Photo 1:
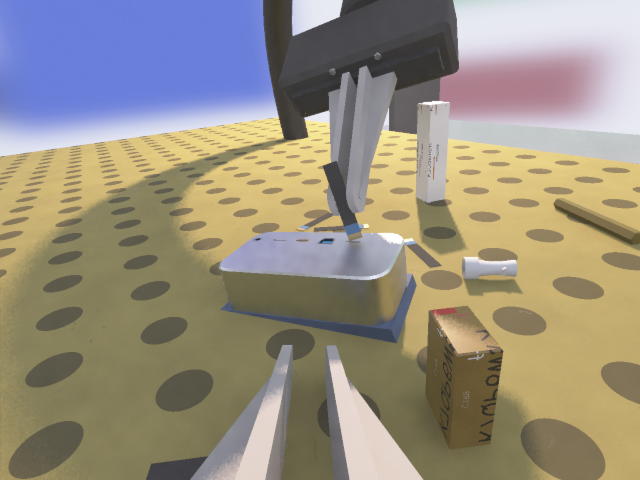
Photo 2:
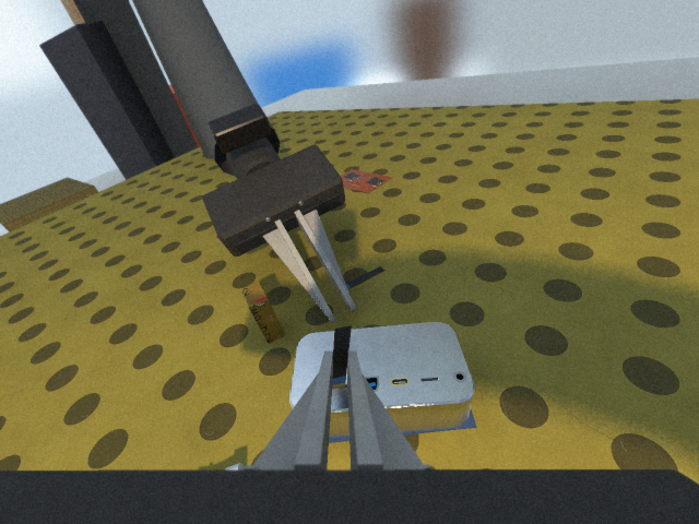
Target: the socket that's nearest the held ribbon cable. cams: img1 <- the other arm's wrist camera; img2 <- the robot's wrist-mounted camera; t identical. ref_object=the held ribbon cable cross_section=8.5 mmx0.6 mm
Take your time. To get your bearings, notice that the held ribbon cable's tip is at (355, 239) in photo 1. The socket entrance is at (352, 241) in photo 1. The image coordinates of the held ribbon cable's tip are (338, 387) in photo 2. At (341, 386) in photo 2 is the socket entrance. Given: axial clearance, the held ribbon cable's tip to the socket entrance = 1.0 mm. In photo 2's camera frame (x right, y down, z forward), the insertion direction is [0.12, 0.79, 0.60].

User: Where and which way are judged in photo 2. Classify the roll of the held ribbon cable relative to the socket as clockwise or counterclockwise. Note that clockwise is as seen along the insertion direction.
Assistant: Counterclockwise

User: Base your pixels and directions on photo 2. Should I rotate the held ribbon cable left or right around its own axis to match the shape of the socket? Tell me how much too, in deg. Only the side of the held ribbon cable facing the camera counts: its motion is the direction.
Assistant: 18 degrees left

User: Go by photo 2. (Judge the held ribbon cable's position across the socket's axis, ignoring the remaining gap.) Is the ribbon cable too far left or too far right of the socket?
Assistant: left

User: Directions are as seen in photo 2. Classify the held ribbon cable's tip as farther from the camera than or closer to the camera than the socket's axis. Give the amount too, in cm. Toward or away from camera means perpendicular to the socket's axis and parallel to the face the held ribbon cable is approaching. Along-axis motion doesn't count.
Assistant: 0.1 cm closer

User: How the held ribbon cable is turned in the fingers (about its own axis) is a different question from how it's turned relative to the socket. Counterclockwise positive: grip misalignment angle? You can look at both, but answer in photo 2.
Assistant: +18°

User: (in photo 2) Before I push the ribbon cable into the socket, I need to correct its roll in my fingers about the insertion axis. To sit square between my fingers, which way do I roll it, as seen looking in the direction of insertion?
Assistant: Clockwise

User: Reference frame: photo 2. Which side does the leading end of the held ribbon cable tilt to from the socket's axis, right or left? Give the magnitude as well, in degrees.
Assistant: 11 degrees left

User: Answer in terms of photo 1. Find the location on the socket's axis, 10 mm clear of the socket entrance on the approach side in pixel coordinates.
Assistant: (350, 226)

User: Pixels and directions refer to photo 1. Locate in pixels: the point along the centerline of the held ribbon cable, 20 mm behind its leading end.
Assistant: (345, 209)

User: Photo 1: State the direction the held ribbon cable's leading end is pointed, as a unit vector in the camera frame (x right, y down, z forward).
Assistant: [0.34, 0.88, 0.34]

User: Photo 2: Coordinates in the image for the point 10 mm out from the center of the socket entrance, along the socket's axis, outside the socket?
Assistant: (338, 376)

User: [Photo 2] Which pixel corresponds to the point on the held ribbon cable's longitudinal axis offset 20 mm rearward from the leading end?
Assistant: (339, 365)

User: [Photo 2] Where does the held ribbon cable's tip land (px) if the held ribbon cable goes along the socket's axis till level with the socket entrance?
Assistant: (338, 388)

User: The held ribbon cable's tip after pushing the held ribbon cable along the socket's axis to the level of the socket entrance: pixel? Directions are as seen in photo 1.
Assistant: (356, 240)
